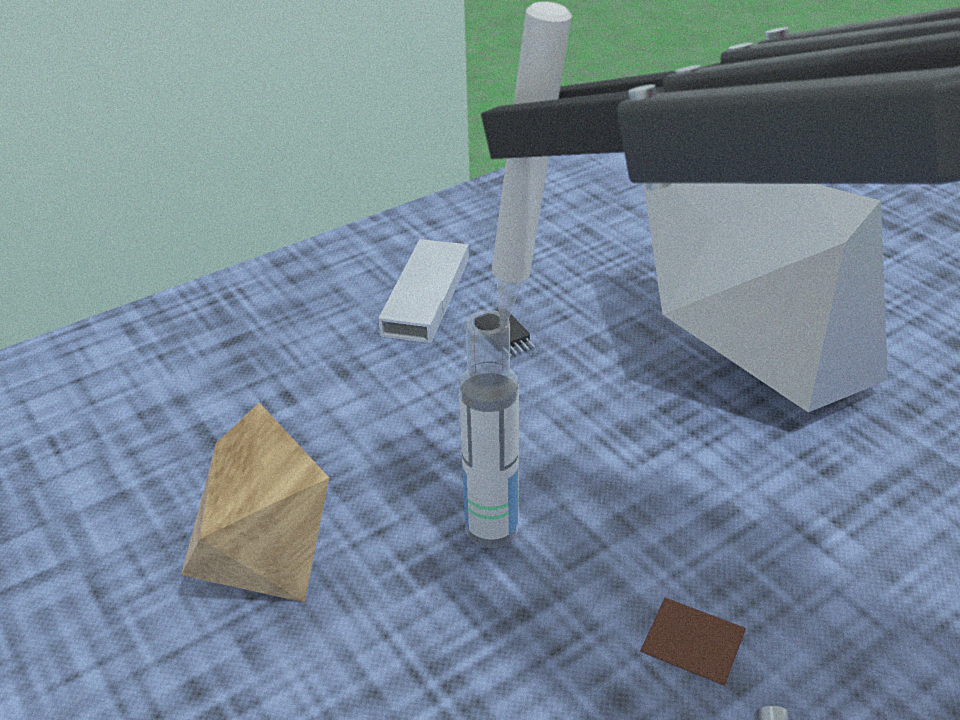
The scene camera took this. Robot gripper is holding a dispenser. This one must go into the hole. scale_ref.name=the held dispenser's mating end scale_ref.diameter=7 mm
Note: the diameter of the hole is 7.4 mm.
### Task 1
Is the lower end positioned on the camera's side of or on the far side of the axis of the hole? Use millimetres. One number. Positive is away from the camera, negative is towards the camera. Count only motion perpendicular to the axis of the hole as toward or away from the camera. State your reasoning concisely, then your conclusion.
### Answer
Lower end at (502, 327), hole at (487, 321)
Gap along the axis ≈ 0.2 mm
Pushed straight in, it lands at (502, 328)
Its miss has a component of 6.4 px towards the camera
Scale that way ≈ 2.33 px/mm
Offset = 6.4 / 2.33 = 2.7 mm
Final answer: -2.7
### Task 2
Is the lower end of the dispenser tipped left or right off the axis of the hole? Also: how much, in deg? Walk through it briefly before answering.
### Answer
Lower end at (502, 327)
50 mm back along its center line: (528, 149)
If it were straight, that would be at (501, 150)
The difference has a component of 27.6 px right
At about 4.43 px/mm, that's 27.6 / 4.43 = 6.2 mm
Its rear end leans asin(6.2 / 50) = 7° that way, so its lower end points left
Final answer: 7 degrees left
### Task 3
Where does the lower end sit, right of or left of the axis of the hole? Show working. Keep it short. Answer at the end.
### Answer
Lower end at (502, 327), hole at (487, 321)
Gap along the axis ≈ 0.2 mm
Pushed straight in, it lands at (502, 328)
Its miss has a component of 14.8 px right
Scale that way ≈ 3.88 px/mm
Offset = 14.8 / 3.88 = 3.8 mm
Final answer: right
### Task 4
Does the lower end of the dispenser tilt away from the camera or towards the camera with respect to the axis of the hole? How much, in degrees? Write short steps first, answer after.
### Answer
Lower end at (502, 327)
50 mm back along its center line: (528, 149)
If it were straight, that would be at (501, 150)
The difference has a component of 1.6 px away from the camera
At about 2.07 px/mm, that's 1.6 / 2.07 = 0.8 mm
Its rear end leans asin(0.8 / 50) = 1° that way, so its lower end points towards the camera
Final answer: 1 degree towards
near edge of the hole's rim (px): (487, 330)
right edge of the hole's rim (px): (501, 321)
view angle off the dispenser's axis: 54 degrees
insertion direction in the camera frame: [0.02, 0.78, 0.63]
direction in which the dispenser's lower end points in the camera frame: [-0.10, 0.78, 0.62]
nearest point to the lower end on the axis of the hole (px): (487, 321)
